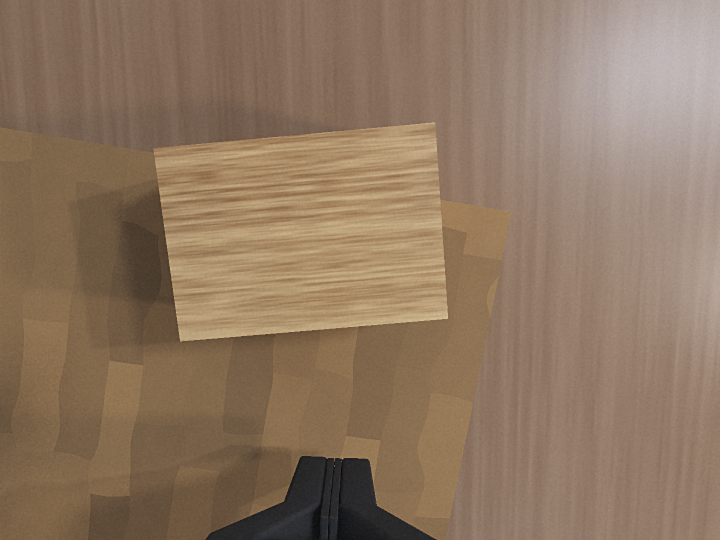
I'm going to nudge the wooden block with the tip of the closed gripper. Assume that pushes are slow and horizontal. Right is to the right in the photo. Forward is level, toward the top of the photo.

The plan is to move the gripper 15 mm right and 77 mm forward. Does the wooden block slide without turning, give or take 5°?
No.
